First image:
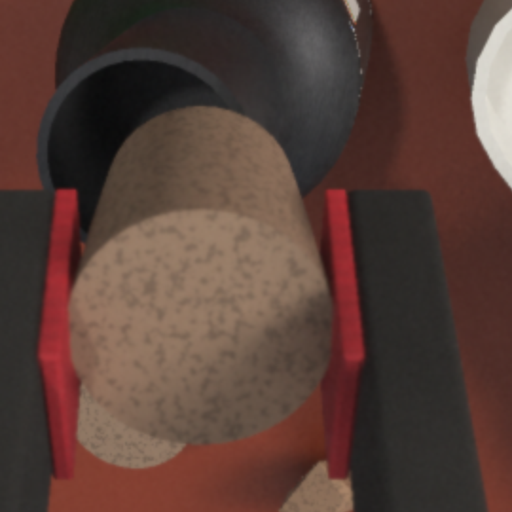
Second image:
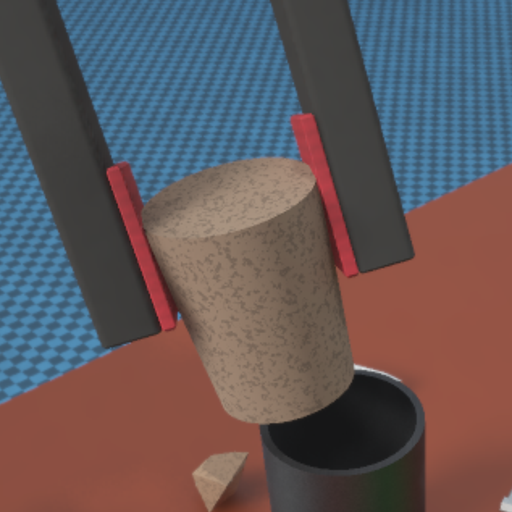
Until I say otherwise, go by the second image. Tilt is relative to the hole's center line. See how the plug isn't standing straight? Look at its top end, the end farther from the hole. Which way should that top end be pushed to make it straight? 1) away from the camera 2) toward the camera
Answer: 2

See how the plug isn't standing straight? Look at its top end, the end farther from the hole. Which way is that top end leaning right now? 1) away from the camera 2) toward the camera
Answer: 1

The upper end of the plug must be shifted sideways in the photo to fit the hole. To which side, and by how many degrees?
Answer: Right, 10°

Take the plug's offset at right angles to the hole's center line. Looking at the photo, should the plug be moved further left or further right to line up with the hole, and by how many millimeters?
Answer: Further right, 9.3 mm
